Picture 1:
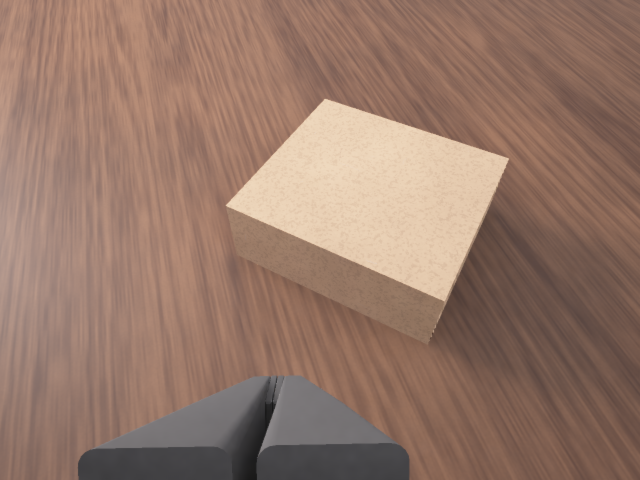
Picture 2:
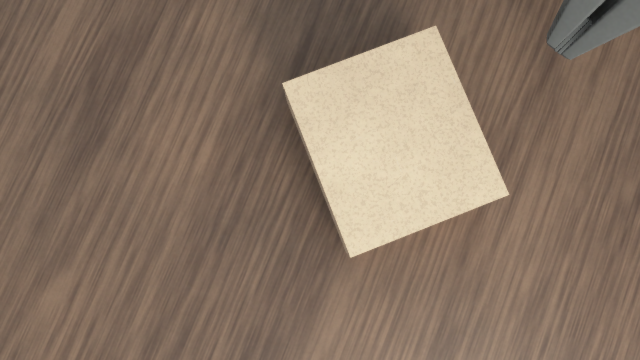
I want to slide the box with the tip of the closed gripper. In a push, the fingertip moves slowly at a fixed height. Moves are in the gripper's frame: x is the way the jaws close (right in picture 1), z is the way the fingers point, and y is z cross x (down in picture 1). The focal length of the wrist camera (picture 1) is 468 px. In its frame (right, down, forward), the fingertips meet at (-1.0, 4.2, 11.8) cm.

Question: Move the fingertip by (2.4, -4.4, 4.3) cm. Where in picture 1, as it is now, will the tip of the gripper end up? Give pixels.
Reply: (358, 220)

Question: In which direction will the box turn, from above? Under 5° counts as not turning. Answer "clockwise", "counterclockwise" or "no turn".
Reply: no turn

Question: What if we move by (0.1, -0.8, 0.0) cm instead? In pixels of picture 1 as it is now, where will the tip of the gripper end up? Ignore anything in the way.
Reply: (280, 375)

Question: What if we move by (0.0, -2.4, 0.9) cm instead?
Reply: (279, 305)
